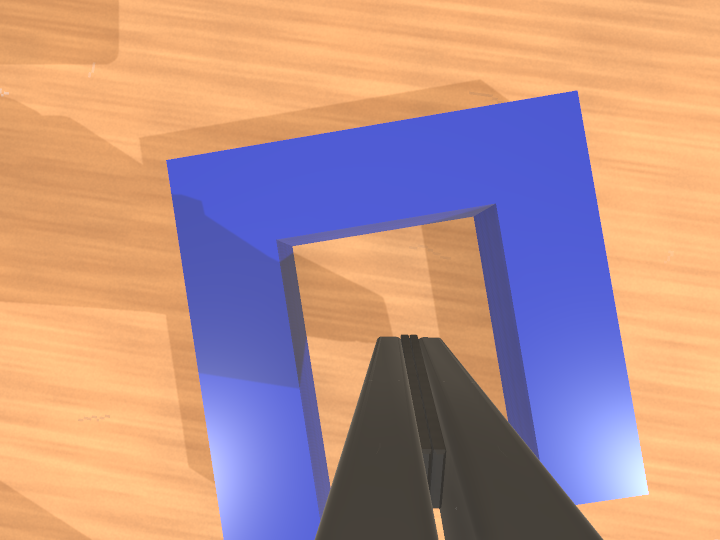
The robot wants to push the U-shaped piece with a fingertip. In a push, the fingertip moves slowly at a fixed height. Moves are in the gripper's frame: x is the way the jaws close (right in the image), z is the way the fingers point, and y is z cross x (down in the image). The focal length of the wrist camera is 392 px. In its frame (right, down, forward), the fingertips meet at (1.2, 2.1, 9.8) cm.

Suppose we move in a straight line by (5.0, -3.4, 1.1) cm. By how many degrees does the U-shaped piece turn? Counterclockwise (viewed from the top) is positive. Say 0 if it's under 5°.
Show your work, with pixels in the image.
The push goes from (408, 354) to (609, 211).
In the image, it goes mostly right.
The center of mass is at (394, 289).
The push's line passes below the center of mass.
Pushing right, below the center of mass, turns it counterclockwise.
Answer: 18

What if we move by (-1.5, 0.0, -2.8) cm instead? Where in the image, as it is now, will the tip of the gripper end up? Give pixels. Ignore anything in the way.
(339, 430)

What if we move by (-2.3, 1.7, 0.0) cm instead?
(319, 410)
